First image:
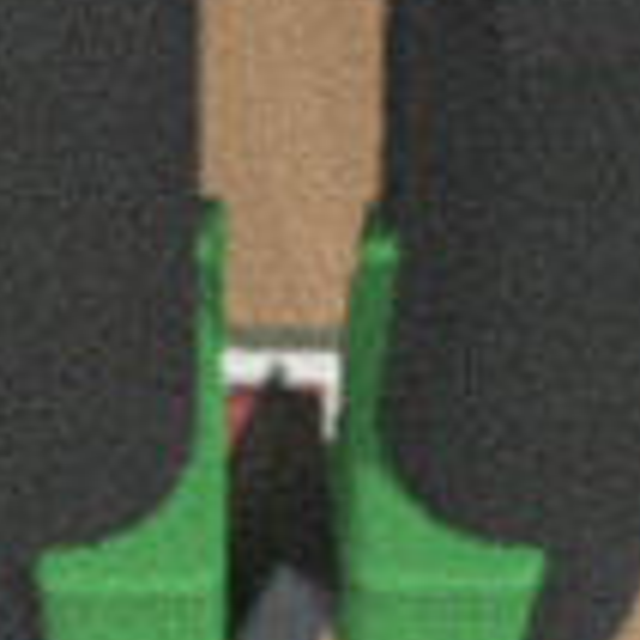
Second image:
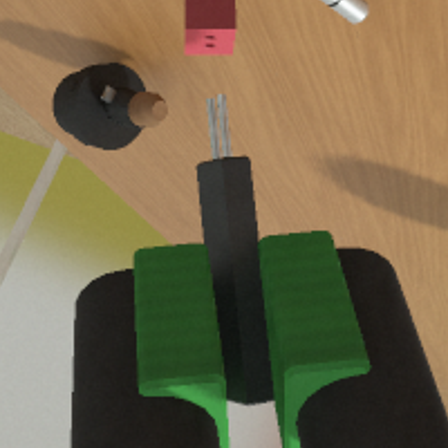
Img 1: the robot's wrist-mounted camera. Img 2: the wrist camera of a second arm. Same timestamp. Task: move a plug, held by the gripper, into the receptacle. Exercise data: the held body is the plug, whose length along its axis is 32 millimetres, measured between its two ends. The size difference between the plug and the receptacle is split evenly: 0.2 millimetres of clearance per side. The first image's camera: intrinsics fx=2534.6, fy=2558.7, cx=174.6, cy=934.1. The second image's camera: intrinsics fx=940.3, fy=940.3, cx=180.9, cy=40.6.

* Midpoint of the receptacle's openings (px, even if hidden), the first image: [269, 476]
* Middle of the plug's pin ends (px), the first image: [266, 389]
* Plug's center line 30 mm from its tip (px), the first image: [281, 615]
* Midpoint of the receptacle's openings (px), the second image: [209, 42]
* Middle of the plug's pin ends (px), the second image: [215, 96]
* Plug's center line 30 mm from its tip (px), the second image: [245, 376]
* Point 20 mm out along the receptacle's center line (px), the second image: [211, 205]
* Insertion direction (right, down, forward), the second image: [0.00, -0.93, 0.37]
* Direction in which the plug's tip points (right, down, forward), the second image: [-0.10, -0.98, 0.19]
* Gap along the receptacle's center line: 9 mm
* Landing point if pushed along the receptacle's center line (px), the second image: [214, 21]
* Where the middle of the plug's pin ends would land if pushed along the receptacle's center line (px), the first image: [278, 364]

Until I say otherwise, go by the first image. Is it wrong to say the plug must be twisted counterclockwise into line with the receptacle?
No

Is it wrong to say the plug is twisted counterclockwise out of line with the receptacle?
Yes

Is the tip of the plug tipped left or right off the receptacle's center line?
Left

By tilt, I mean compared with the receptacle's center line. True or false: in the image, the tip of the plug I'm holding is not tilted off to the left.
False

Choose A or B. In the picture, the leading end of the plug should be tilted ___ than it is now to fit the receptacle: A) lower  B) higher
A

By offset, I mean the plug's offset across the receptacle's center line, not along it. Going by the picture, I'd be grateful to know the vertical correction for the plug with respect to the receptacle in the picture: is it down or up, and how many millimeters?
Down, 7 mm

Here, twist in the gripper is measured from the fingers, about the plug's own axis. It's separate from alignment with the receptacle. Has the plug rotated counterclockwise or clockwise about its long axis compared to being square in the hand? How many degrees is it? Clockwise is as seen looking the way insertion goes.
Clockwise, 25 degrees
